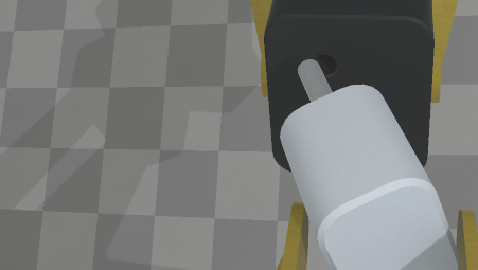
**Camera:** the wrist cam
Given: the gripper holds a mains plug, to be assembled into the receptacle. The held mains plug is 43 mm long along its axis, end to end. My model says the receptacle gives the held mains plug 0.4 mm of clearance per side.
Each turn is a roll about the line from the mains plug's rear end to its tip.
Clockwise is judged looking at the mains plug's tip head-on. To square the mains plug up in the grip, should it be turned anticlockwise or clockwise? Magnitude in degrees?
anticlockwise, 17°
